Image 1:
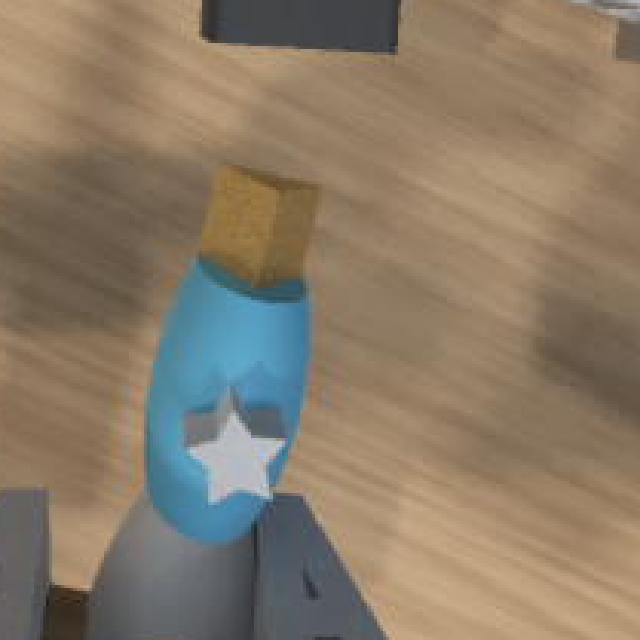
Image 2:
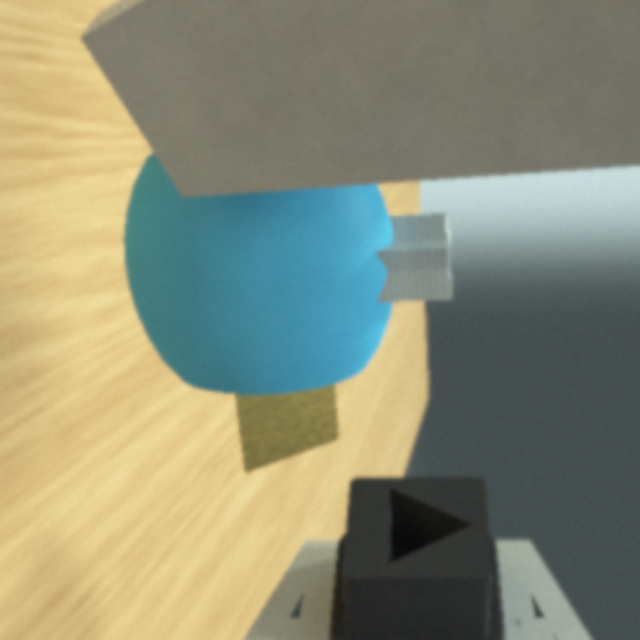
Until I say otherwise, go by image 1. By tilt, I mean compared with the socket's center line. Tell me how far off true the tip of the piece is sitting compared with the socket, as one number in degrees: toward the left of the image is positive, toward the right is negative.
-9°
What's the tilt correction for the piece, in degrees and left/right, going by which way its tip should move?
9° left
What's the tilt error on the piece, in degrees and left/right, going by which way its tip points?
9° right
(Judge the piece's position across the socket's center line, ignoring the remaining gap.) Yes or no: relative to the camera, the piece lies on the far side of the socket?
Yes
